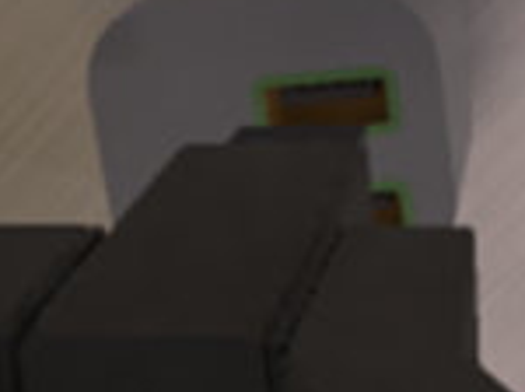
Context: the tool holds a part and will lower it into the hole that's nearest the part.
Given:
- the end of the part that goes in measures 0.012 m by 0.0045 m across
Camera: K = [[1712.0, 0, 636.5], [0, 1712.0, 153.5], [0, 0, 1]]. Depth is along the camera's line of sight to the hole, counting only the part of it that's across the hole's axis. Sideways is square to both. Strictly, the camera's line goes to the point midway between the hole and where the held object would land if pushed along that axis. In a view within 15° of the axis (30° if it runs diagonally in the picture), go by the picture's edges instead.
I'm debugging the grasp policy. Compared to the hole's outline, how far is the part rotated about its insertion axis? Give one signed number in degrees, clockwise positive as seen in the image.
4°
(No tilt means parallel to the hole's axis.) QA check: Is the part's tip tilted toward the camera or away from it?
The tip is tilted 3° toward the camera.
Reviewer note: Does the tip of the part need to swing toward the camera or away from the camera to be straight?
The tip needs to swing 3° away from the camera.
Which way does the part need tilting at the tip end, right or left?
Left
